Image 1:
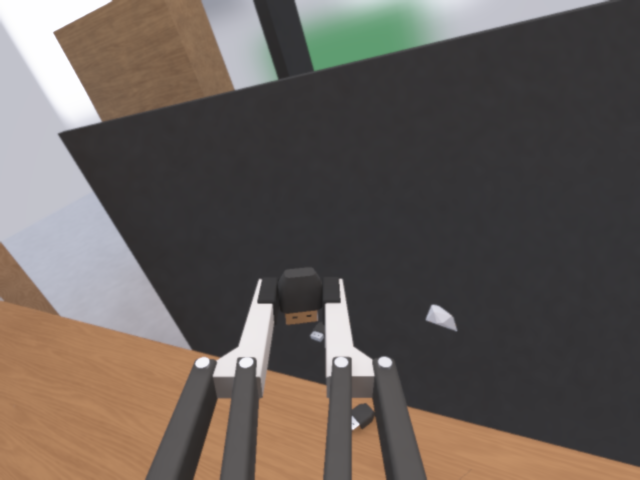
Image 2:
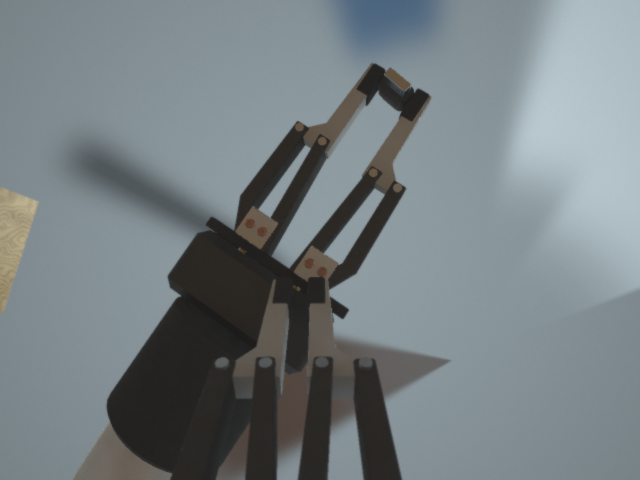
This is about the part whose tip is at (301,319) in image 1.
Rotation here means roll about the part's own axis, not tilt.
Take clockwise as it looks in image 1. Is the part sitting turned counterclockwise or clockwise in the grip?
counterclockwise
